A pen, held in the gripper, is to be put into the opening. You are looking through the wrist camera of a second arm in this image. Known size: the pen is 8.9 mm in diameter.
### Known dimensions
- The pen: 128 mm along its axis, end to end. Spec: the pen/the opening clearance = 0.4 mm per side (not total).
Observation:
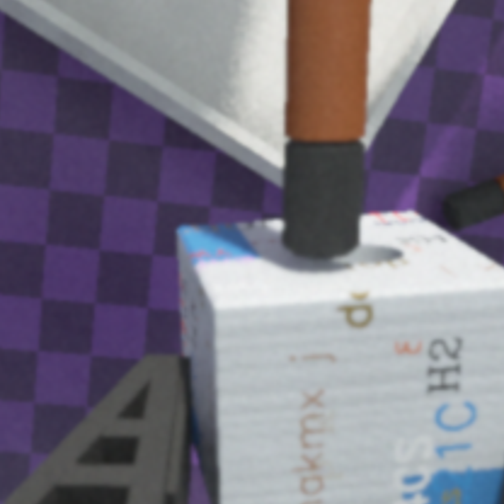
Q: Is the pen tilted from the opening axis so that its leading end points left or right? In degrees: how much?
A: 1° left

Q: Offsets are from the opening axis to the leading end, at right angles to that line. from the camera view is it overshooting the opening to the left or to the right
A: to the left

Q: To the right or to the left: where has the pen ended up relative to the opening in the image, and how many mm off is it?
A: To the left, 5 mm

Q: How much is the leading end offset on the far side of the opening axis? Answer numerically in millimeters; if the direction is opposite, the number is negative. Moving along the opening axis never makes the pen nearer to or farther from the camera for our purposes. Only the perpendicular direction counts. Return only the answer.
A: -6

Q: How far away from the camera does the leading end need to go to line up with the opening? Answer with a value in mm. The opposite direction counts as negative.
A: 6
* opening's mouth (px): (363, 253)
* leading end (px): (320, 251)
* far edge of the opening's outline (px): (363, 243)
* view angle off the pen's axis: 76°
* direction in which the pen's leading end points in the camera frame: [0.01, 0.92, 0.38]
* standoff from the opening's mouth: 2 mm
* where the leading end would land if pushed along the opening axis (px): (320, 265)
